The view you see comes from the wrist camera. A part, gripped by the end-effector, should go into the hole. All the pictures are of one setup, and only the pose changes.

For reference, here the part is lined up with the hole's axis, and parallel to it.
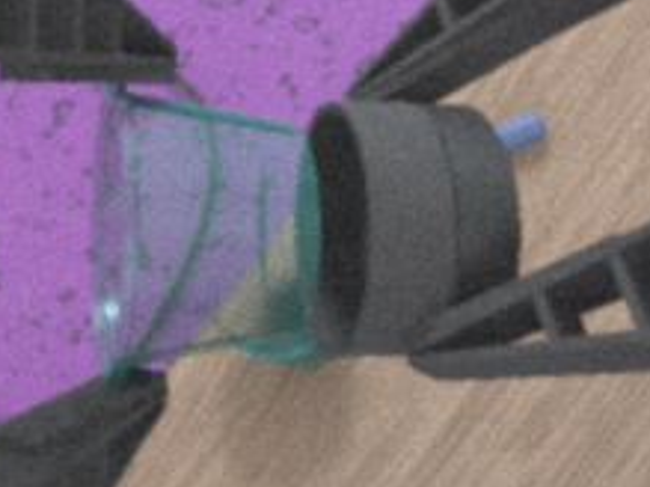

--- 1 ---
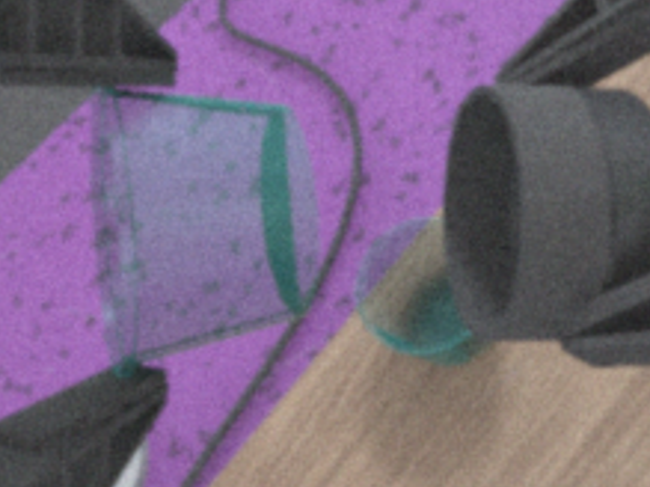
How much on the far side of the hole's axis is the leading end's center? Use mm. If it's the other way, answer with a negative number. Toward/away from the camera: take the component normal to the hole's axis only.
2.1
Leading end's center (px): [289, 210]
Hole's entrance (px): [478, 211]

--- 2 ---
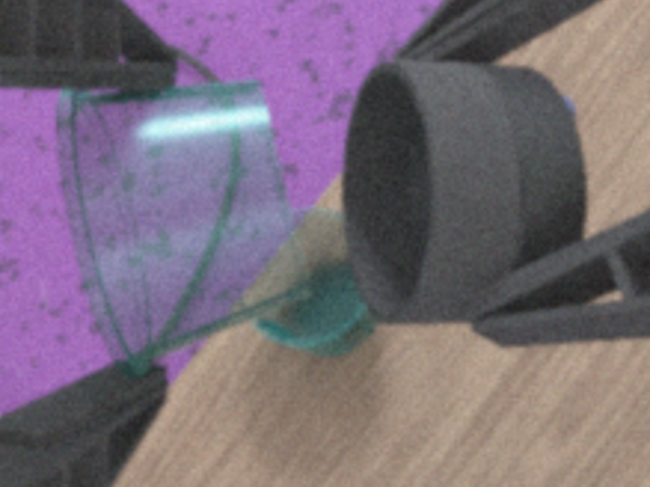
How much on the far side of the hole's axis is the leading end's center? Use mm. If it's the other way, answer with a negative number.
2.2
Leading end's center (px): [285, 186]
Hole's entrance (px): [382, 191]

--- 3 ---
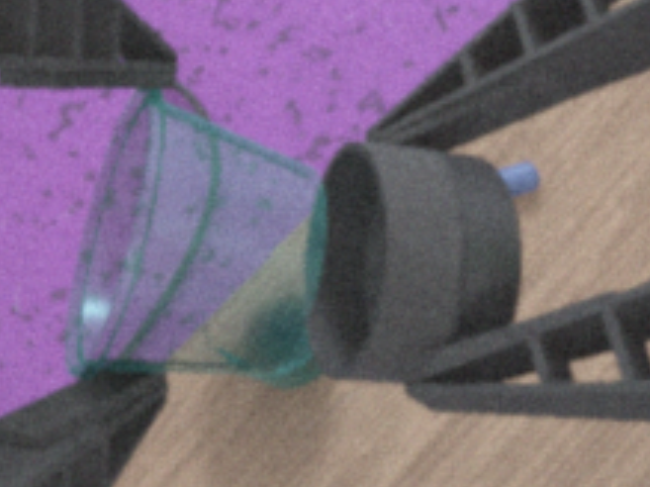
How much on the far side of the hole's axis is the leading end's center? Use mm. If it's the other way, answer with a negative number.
-10.2
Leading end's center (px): [283, 269]
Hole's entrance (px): [341, 258]

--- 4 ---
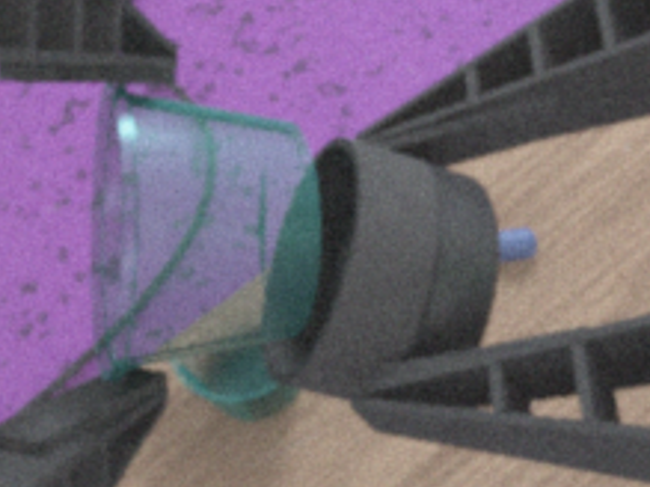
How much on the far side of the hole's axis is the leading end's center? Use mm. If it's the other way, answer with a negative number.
-2.2
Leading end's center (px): [289, 228]
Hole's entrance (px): [307, 257]

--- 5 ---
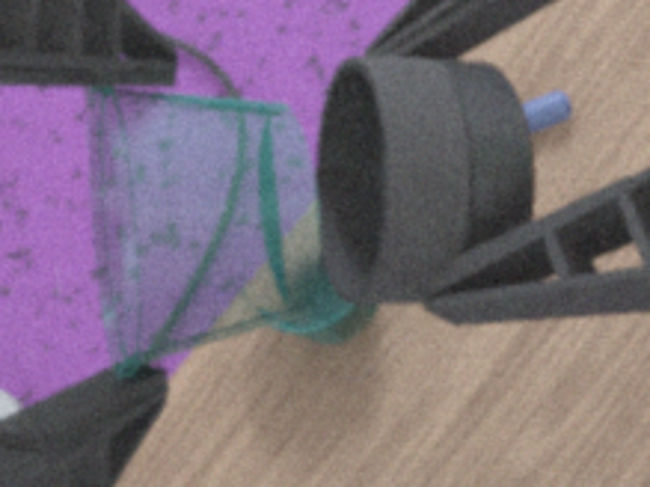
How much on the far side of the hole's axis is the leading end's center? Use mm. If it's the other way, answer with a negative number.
-4.0
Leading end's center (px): [288, 208]
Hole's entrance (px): [347, 179]

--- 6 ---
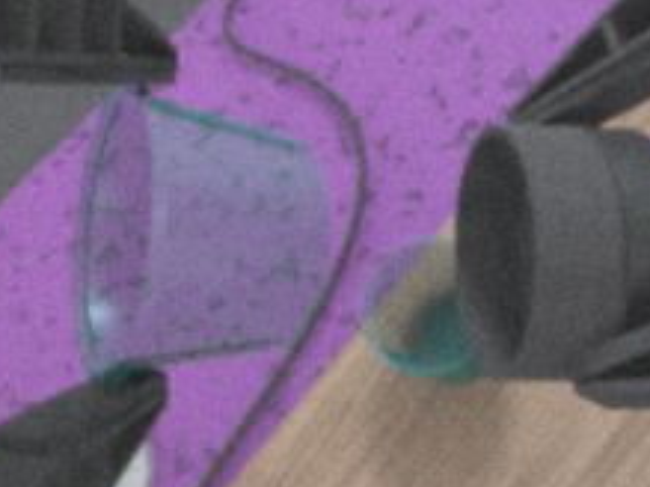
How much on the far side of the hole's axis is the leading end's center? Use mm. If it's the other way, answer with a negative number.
4.4
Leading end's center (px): [284, 242]
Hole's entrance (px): [491, 250]

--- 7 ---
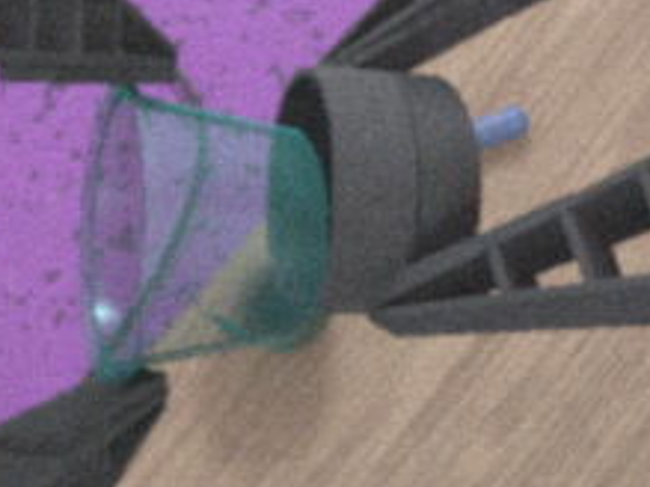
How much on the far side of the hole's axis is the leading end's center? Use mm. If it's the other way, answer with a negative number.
-3.0
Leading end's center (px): [286, 233]
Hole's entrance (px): [297, 188]
